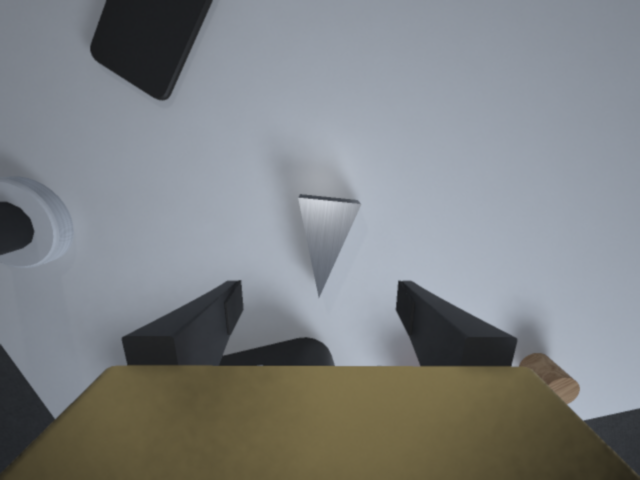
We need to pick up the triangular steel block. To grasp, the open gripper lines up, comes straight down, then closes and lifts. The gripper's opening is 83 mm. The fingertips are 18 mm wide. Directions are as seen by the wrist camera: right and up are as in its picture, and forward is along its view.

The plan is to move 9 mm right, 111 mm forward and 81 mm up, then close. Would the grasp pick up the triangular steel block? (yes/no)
no
